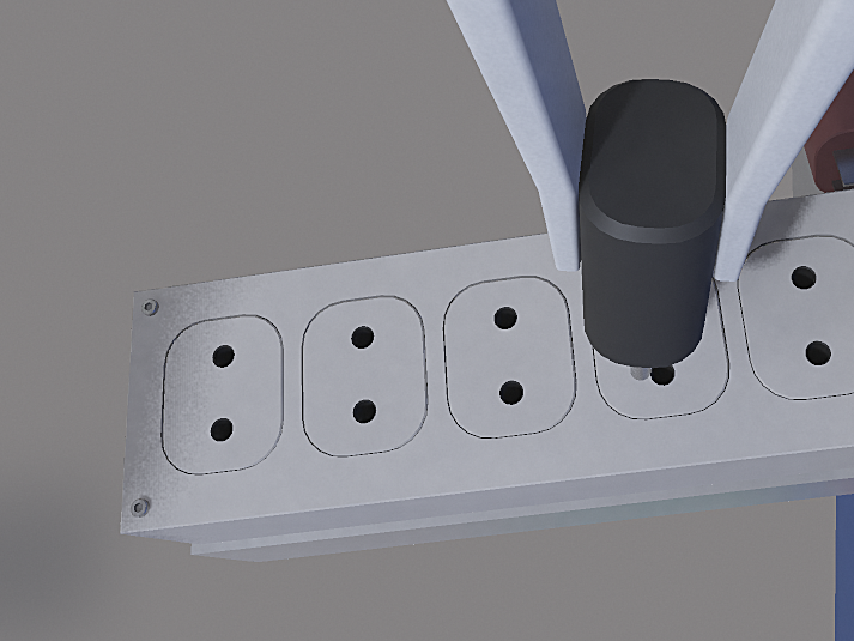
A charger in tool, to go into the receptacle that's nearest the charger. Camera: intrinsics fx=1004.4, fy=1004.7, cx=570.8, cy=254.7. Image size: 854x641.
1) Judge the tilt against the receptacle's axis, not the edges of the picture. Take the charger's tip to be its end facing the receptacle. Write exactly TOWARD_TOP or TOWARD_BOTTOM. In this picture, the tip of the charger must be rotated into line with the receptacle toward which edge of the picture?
TOWARD_TOP
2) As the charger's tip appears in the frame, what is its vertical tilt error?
Tip tilted down
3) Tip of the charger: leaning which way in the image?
Left
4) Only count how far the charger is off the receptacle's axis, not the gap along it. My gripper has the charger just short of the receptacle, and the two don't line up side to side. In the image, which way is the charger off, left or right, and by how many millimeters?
Left, 2.3 mm
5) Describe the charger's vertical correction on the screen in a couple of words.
Move it up
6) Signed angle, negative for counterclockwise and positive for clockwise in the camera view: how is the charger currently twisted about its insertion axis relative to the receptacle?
9.9°
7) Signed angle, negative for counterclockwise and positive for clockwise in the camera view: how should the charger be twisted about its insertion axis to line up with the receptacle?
-9.9°
